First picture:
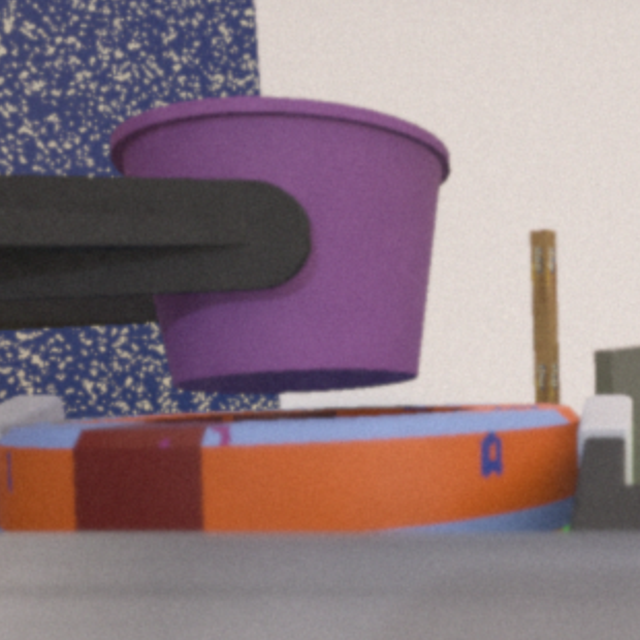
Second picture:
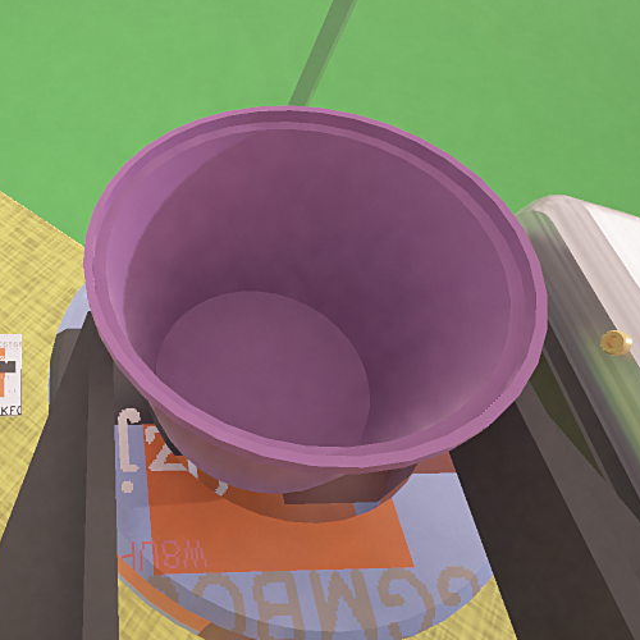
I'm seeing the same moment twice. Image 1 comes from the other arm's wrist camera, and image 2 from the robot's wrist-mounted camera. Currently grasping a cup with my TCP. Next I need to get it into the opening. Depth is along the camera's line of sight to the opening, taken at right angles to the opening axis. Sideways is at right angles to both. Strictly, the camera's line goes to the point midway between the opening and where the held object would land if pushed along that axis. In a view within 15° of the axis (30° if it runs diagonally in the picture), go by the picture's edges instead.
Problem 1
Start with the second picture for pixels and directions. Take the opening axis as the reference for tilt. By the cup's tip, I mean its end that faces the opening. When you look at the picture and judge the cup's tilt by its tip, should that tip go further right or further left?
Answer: The tip should go further left.
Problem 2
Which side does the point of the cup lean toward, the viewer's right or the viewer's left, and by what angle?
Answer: The viewer's right, 3°
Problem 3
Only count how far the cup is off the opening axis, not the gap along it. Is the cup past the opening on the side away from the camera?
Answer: No
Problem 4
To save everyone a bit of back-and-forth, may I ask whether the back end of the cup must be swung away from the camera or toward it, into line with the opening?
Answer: Away
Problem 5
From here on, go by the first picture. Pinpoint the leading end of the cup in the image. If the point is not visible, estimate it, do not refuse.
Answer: (301, 382)
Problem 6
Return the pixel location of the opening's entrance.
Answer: (313, 413)
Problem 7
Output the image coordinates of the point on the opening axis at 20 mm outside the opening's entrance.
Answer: (308, 279)
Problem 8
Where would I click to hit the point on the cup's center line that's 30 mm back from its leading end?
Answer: (292, 192)
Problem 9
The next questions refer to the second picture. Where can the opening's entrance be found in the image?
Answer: (280, 376)
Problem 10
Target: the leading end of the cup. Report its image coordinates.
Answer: (258, 380)
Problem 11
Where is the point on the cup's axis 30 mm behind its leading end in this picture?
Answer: (290, 274)
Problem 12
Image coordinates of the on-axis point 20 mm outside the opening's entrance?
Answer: (314, 311)
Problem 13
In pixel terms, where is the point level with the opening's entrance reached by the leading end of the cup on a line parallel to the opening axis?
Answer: (252, 393)
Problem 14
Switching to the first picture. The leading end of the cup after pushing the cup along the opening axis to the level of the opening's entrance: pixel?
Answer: (302, 412)
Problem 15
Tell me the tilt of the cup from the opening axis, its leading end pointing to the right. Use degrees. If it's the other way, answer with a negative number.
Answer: +1
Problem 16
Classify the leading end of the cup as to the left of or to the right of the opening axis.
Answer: left
